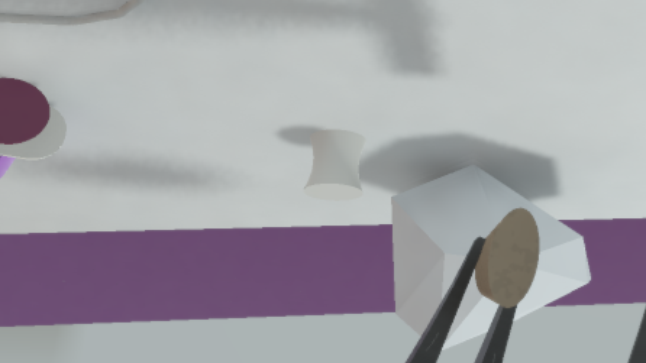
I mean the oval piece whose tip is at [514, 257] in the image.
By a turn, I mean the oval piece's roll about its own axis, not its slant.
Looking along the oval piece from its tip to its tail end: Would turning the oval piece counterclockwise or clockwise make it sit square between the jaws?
Clockwise
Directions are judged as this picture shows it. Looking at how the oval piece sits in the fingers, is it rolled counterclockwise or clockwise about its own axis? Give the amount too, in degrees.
13.8° counterclockwise
